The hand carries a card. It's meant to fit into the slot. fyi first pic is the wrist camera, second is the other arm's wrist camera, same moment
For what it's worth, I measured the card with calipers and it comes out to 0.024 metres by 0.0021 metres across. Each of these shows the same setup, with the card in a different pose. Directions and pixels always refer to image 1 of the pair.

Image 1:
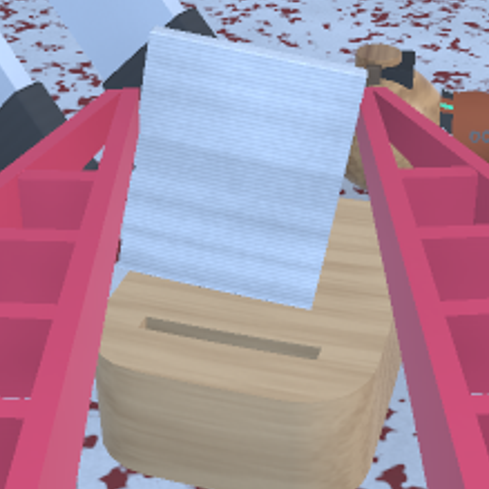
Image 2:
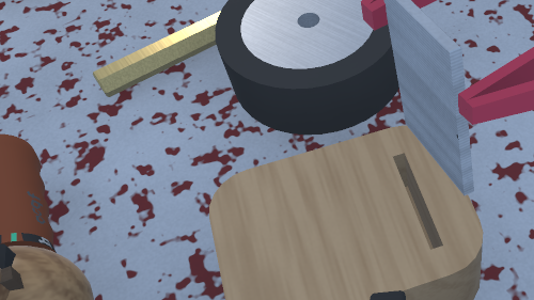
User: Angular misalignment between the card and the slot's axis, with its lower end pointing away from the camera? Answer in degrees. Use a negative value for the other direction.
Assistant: 2
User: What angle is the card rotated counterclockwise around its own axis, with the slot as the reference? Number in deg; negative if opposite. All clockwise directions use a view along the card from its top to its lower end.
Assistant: 9
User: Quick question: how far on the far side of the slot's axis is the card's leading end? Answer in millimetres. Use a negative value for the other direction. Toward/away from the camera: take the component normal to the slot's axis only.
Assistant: -5
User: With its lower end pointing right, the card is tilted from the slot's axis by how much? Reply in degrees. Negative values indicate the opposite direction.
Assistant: -10
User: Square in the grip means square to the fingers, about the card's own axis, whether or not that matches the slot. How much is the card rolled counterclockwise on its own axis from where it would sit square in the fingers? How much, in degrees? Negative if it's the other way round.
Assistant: -8
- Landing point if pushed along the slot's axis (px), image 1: [217, 361]

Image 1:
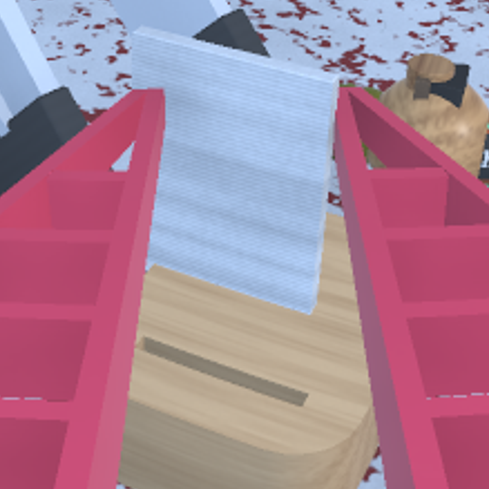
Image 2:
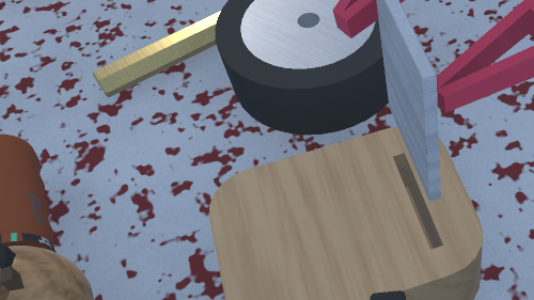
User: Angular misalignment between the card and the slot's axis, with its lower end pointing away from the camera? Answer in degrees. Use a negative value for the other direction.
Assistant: 0
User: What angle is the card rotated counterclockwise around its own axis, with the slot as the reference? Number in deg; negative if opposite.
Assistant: 0
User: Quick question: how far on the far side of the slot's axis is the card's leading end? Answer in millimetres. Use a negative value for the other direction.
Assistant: 0
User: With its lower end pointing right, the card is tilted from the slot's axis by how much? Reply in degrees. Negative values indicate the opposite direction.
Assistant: 0
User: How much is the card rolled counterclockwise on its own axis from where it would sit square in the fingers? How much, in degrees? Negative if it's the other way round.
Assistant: -25
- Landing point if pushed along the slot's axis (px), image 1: [219, 372]
